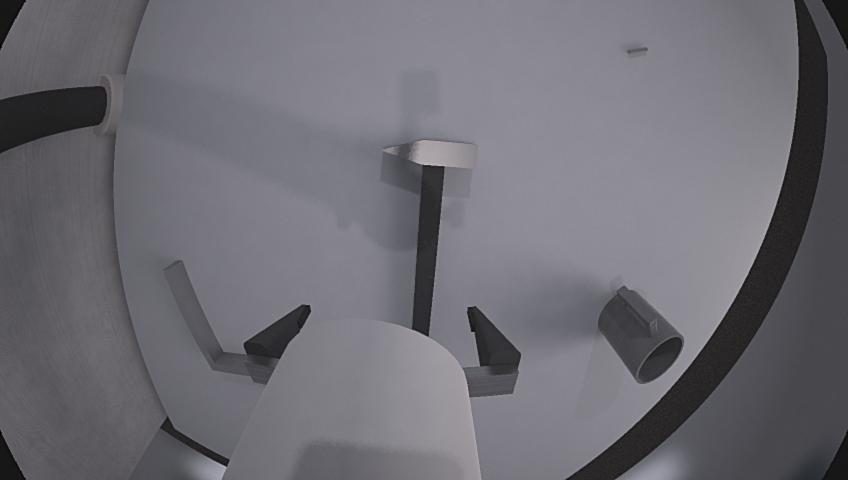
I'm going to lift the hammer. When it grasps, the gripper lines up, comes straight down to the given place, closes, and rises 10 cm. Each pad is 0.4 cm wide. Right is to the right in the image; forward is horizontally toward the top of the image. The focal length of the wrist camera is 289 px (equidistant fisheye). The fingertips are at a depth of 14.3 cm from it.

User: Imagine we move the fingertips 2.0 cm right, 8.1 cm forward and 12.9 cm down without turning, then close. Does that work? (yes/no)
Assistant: no

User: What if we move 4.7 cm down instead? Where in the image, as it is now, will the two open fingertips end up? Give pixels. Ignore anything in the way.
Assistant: (333, 268) and (457, 268)

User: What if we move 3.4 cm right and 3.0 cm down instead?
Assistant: (381, 281) and (515, 279)

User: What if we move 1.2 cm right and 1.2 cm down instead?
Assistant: (338, 296) and (486, 296)

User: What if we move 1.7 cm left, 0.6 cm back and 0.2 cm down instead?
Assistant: (286, 312) and (433, 317)

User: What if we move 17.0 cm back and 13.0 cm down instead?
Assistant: (373, 361) and (441, 362)

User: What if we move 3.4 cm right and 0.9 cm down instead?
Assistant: (375, 301) and (525, 298)

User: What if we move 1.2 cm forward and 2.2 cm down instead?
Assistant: (319, 269) and (463, 270)

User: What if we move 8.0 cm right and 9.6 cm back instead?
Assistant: (452, 417) and (558, 405)
